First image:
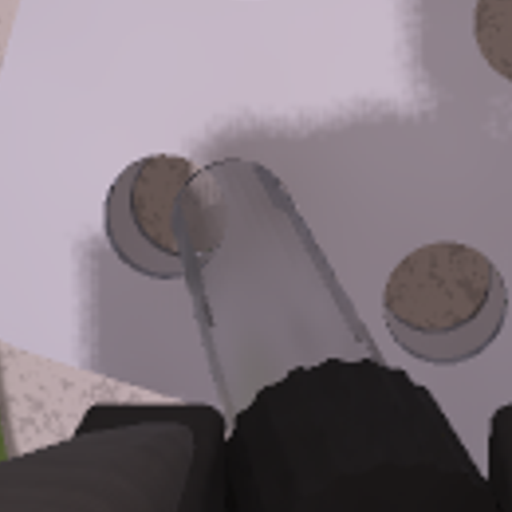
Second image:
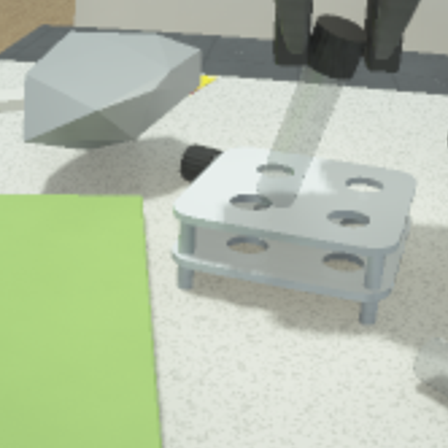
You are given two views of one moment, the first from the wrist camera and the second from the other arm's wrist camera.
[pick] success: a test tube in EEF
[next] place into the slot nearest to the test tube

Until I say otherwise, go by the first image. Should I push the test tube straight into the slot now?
Not yet. Swing the test tube's back end 13.9° left and 13.1° toward the top of the picture, pivoting on its leading end. Move the test tube 0.7 cm left and 0.1 cm toward the bottom of the picture. Then guide it straight in.
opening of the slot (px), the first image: (164, 217)
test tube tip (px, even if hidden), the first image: (230, 214)
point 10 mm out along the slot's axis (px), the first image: (147, 230)
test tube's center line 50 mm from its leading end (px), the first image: (349, 496)
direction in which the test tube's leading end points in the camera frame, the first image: [-0.24, -0.39, 0.89]
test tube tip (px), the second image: (274, 196)
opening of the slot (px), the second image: (250, 201)
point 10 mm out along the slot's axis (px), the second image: (253, 170)
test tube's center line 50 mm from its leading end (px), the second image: (333, 53)
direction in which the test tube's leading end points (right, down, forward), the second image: [-0.28, 0.80, 0.53]
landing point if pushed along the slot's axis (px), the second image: (273, 202)
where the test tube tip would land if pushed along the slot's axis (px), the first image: (232, 211)
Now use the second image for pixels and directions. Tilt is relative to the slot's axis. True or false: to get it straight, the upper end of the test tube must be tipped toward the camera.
False
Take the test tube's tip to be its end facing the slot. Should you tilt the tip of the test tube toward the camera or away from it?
toward
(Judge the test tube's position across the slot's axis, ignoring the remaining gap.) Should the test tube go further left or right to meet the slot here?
left
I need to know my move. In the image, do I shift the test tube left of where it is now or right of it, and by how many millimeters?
Left of it, 7 mm
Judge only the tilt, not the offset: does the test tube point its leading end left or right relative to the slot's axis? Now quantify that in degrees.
left, 14.8°
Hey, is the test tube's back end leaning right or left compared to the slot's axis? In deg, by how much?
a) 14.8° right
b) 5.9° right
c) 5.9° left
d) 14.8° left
a
